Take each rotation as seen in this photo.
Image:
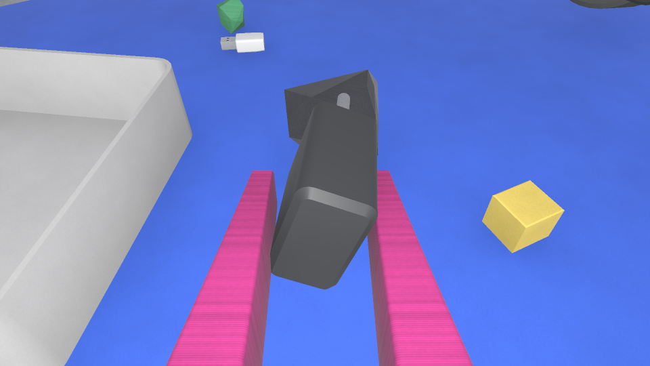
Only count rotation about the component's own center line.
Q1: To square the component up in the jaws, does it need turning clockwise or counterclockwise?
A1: counterclockwise

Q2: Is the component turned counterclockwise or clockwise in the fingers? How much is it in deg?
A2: clockwise, 19 degrees
